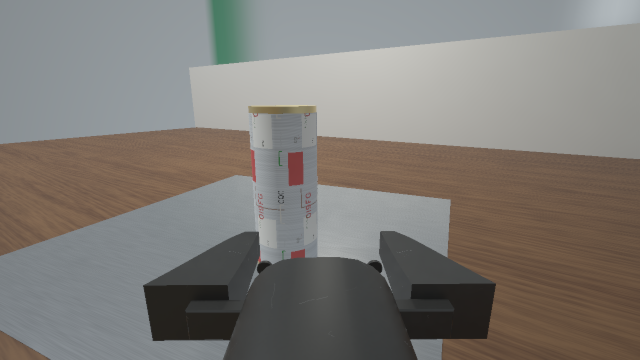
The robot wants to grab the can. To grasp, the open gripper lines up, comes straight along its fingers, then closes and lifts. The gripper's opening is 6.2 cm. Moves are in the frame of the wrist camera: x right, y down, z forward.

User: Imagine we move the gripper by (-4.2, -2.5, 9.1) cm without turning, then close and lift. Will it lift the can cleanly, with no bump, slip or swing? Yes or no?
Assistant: No

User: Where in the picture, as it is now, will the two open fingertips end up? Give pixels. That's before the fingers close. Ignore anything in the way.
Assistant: (231, 189) and (306, 188)

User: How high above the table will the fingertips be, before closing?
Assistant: 6.8 cm

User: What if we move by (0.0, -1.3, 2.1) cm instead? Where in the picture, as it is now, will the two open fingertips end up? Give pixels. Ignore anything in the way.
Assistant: (266, 213) and (372, 212)

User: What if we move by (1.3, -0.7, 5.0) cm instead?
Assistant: (293, 217) and (383, 216)

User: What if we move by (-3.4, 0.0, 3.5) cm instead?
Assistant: (217, 231) and (315, 230)

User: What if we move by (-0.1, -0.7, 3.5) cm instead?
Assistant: (268, 220) and (366, 219)

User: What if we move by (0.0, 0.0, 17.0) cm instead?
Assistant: (291, 210) and (348, 209)

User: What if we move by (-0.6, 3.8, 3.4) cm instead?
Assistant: (261, 291) and (360, 291)

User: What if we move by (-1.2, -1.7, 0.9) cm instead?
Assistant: (240, 209) and (354, 208)
